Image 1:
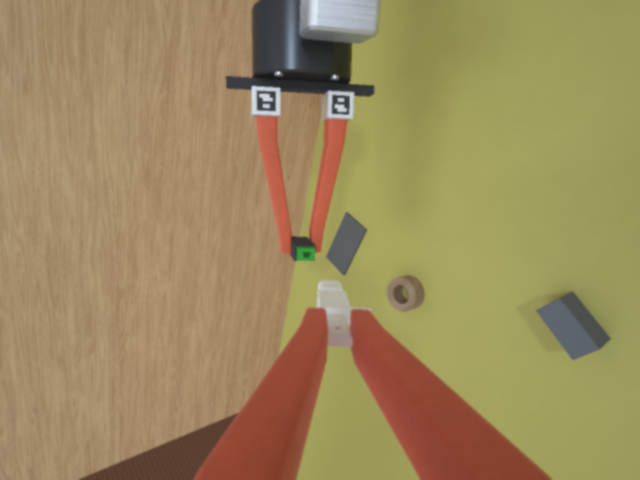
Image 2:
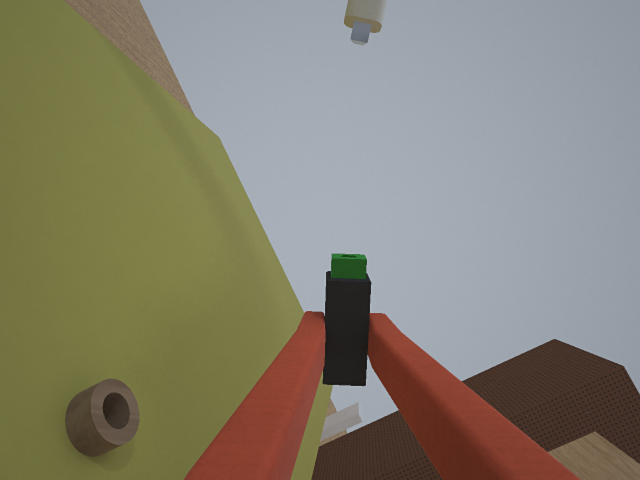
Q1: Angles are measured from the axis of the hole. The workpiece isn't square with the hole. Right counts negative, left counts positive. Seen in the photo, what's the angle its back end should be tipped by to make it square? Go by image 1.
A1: -10.6°

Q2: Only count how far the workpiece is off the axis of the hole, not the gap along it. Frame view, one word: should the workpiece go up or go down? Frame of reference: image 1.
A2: up
